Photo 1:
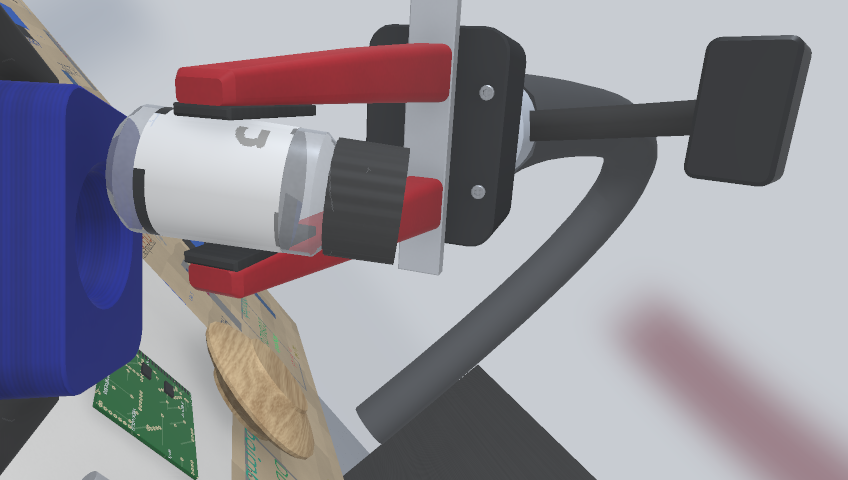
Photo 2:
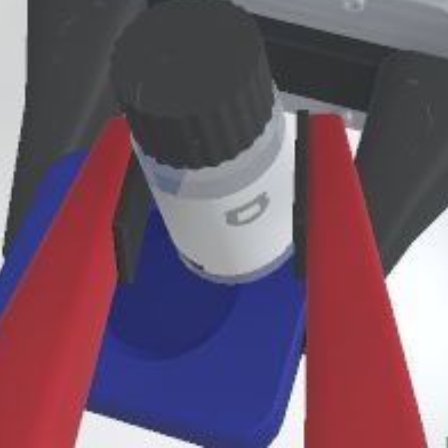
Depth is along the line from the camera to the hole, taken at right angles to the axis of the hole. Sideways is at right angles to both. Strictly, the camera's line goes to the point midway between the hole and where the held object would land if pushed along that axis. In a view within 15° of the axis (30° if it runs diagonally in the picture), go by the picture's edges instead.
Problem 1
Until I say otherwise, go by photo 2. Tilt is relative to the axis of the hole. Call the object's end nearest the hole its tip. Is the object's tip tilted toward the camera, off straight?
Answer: Yes.

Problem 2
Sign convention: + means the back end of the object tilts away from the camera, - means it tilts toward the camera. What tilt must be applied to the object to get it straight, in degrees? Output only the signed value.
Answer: -11

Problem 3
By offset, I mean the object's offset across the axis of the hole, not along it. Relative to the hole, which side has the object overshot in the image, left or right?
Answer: Right

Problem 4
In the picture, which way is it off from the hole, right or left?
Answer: right

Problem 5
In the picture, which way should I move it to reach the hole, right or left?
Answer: left

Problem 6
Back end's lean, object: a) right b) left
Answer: b
